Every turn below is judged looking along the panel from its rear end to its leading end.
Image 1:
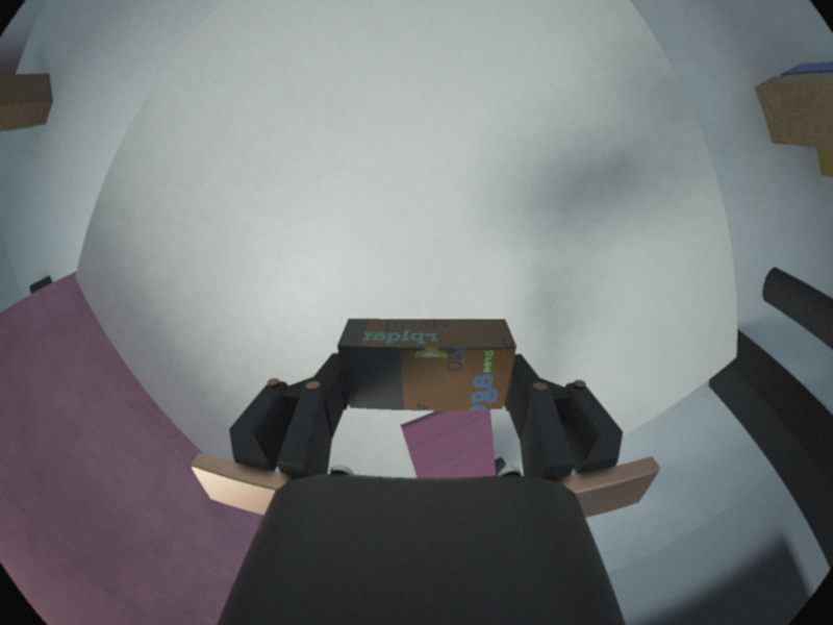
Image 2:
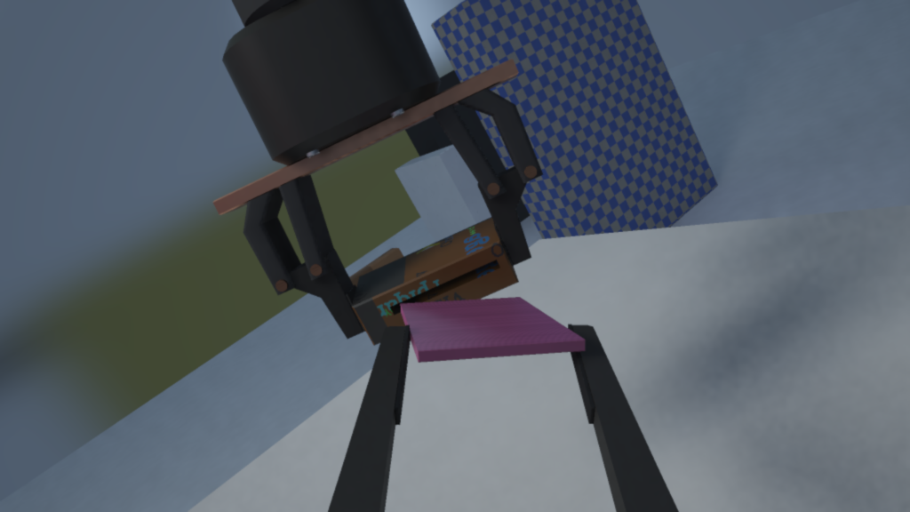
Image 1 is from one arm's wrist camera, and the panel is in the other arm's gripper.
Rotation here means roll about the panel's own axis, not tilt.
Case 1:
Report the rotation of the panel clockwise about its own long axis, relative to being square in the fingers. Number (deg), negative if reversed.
-1.5
